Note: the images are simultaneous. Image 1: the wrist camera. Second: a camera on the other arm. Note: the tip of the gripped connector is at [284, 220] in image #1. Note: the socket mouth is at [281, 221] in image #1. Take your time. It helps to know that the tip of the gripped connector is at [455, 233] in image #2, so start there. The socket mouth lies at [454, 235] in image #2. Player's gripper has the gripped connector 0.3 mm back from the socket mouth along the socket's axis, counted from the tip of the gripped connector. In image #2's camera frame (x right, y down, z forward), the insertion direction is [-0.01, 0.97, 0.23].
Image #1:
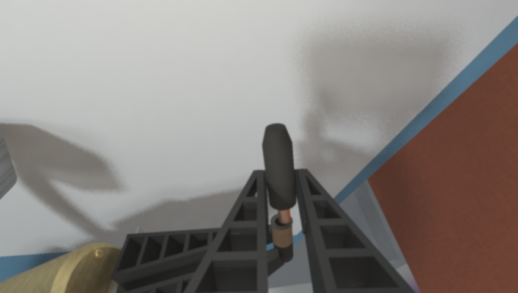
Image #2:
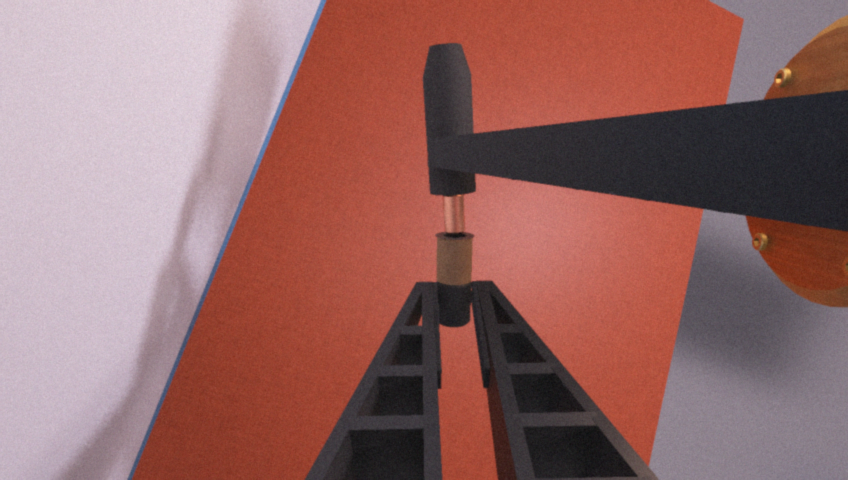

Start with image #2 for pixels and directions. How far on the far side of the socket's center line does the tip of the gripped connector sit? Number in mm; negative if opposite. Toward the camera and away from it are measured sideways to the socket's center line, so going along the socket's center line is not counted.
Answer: 1.5

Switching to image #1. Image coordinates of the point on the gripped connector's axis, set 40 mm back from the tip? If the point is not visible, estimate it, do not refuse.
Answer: [276, 142]

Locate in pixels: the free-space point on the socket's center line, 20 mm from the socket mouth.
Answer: [279, 187]

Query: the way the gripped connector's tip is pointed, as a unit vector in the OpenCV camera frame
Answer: [0.12, 0.87, 0.48]

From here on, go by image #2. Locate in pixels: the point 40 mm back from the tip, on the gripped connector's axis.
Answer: [446, 73]

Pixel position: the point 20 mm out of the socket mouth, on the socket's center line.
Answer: [456, 157]

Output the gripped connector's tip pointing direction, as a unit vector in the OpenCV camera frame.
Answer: [0.07, 0.97, 0.25]

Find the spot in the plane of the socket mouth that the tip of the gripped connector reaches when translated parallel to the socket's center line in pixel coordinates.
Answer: [455, 234]

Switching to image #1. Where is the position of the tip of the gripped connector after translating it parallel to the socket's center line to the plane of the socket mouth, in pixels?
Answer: [284, 221]

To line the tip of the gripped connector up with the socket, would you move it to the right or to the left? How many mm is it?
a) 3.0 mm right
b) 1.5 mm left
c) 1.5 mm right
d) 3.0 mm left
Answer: b

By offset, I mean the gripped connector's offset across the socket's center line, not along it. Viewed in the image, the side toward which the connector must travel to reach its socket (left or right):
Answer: Left
